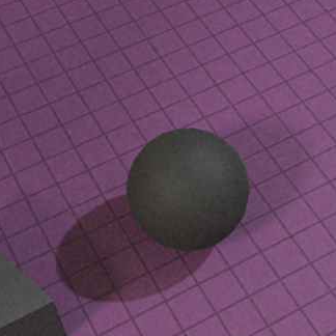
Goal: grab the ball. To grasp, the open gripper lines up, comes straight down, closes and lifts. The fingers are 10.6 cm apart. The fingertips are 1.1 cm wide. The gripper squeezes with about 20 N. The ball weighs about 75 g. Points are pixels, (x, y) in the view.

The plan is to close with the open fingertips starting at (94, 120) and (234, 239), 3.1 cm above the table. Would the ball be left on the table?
No
